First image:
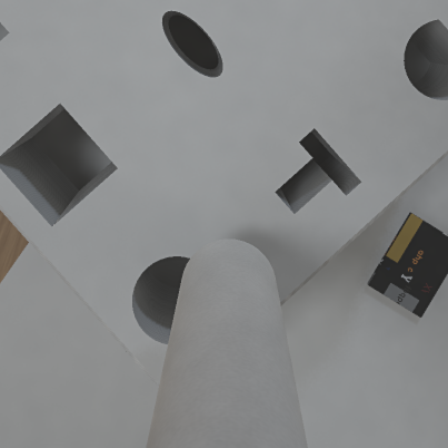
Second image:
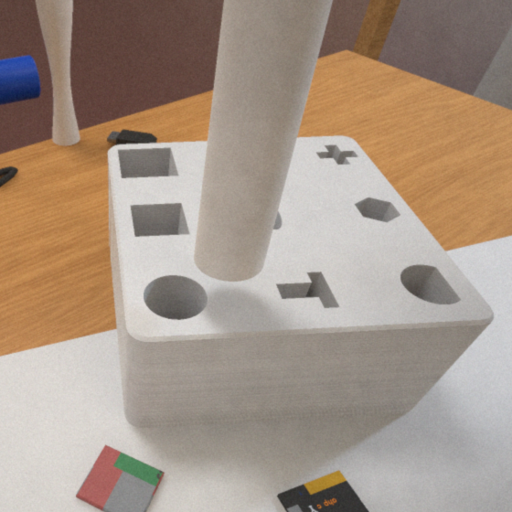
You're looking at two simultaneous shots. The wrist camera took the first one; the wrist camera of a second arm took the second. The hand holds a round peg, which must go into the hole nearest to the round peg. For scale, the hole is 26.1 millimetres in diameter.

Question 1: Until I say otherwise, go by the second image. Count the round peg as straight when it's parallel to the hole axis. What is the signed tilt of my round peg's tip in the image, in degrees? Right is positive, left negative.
2°
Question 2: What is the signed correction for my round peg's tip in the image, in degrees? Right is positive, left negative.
-2°
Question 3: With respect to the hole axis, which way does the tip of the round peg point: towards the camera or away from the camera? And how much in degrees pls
2° towards
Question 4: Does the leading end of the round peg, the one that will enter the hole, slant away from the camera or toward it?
toward
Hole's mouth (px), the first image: (176, 300)
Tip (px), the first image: (228, 287)
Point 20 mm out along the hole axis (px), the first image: (174, 326)
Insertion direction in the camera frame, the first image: [-0.04, 0.02, 1.00]
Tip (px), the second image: (228, 259)
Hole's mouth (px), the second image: (175, 296)
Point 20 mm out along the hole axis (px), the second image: (180, 257)
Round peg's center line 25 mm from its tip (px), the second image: (239, 198)
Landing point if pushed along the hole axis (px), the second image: (219, 297)
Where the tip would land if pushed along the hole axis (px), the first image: (226, 264)
